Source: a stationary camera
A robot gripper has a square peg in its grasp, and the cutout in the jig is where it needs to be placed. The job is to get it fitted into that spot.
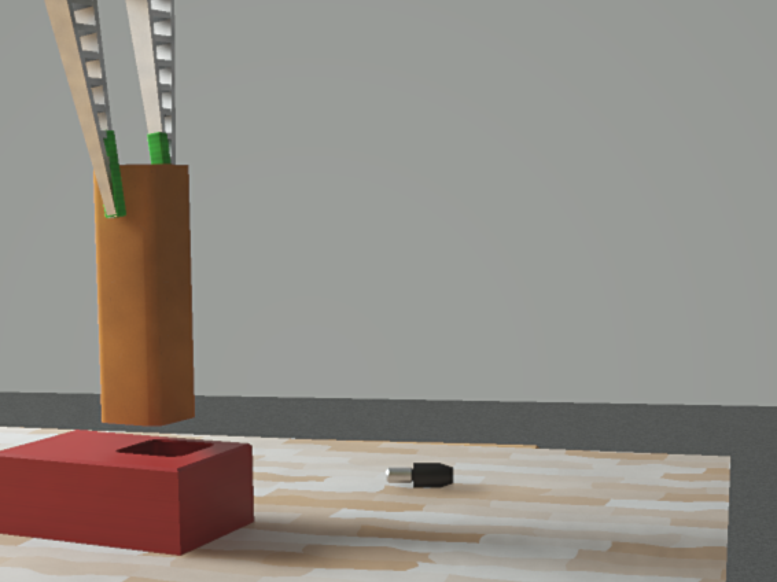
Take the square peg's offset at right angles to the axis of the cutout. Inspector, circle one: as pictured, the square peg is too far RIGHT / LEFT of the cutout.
Left
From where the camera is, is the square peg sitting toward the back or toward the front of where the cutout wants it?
back
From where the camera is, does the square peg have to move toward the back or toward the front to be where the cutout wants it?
front
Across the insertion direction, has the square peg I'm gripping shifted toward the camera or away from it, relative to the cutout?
It has shifted away from the camera.
